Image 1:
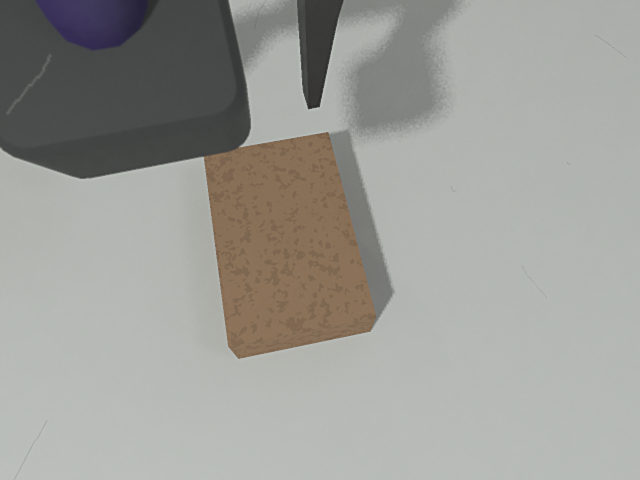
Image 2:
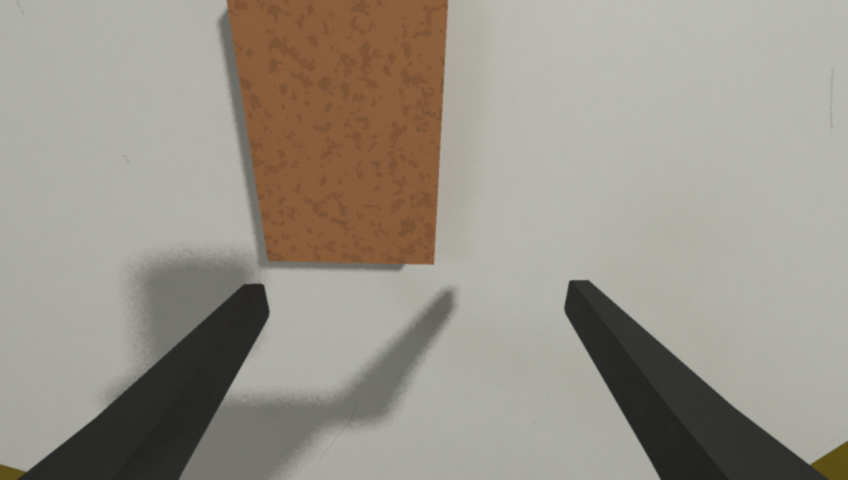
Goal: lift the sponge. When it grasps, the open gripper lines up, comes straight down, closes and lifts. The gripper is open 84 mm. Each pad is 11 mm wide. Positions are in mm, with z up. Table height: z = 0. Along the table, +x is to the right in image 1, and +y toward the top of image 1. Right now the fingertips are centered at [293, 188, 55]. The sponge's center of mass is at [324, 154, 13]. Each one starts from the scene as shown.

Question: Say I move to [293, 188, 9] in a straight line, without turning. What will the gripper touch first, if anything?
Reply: The sponge

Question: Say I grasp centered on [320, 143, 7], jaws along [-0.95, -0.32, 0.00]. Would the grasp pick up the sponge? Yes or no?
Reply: Yes

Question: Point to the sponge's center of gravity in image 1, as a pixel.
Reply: [285, 240]

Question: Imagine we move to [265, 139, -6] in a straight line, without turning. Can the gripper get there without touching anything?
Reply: No.

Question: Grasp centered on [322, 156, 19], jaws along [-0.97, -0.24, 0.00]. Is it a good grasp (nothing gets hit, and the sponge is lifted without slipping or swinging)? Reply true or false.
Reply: true

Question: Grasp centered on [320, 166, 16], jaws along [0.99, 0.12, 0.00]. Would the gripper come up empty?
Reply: No

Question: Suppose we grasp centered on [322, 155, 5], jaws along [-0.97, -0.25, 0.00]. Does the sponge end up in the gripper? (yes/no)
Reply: yes

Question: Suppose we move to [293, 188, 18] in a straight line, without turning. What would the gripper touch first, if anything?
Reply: The sponge

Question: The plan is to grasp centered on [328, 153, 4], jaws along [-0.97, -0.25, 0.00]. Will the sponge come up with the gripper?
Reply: Yes

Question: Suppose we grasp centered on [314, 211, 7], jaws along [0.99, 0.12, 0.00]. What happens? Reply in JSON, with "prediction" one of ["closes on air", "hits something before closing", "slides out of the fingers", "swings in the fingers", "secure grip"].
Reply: {"prediction": "closes on air"}

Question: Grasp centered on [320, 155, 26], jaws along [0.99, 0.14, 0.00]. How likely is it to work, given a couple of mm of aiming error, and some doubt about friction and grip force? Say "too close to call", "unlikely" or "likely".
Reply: too close to call

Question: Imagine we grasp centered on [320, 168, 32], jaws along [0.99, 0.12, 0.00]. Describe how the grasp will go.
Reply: The fingers miss it, and close on air.
